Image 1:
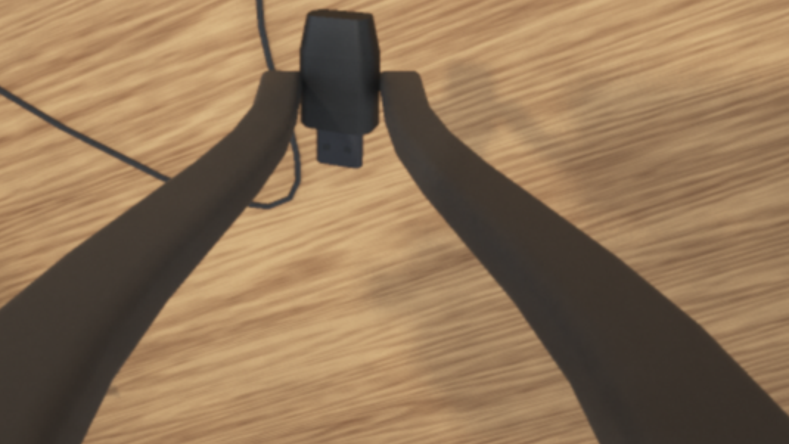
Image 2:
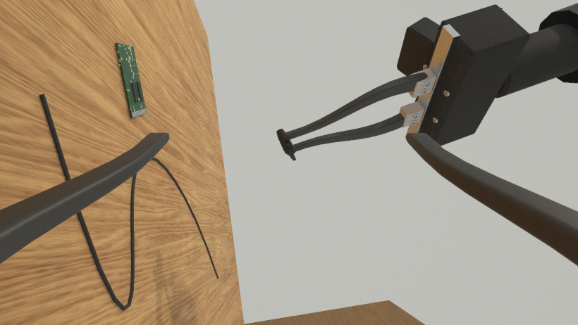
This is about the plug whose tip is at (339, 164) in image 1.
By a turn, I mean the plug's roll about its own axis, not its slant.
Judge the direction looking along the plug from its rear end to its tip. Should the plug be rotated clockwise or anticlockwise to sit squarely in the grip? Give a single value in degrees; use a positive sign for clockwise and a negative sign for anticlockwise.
-21
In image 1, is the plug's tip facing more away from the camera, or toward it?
away
